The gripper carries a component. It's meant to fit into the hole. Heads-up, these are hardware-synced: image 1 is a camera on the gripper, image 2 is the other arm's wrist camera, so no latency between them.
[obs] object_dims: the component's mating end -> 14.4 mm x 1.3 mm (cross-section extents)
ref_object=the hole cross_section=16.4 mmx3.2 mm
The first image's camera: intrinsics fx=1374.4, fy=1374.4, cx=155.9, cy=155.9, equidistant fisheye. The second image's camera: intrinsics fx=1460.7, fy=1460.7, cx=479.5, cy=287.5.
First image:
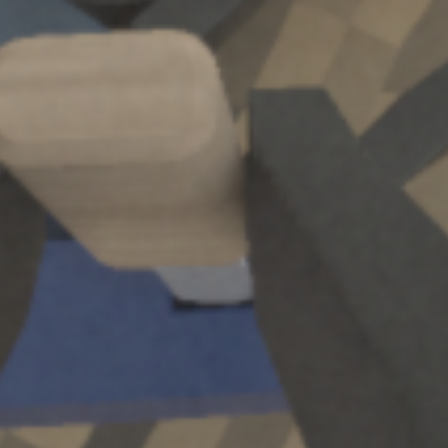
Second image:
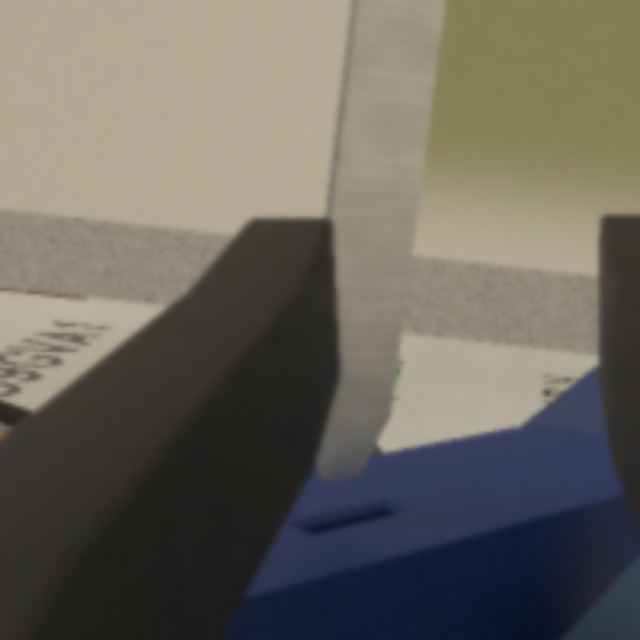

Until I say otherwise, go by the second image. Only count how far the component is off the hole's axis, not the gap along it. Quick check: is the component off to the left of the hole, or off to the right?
It's off to the left.
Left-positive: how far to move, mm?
-2.1 mm
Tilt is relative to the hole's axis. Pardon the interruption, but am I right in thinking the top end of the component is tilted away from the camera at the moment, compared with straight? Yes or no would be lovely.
Yes
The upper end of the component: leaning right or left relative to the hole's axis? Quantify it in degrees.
Right, 2°
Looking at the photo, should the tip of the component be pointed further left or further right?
It should be pointed further right.
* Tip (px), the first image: (221, 300)
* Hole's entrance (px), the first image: (213, 299)
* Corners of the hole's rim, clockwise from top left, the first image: (170, 293), (254, 287), (256, 304), (171, 310)
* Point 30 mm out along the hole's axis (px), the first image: (206, 270)
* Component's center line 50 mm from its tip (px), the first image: (192, 252)
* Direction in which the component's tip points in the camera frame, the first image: [0.14, 0.25, 0.96]
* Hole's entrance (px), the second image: (351, 516)
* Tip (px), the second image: (338, 477)
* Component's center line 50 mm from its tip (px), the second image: (387, 93)
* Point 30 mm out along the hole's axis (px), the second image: (372, 292)
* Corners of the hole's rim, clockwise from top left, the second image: (295, 523), (387, 502), (403, 509), (312, 531)
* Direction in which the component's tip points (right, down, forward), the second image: [-0.14, 0.98, 0.12]
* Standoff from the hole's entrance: 5.2 mm
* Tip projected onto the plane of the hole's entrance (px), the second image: (335, 516)
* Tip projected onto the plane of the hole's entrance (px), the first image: (222, 304)
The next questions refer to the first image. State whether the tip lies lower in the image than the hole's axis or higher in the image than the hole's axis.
Lower
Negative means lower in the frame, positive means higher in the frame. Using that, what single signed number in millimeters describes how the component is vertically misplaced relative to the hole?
-1.1 mm
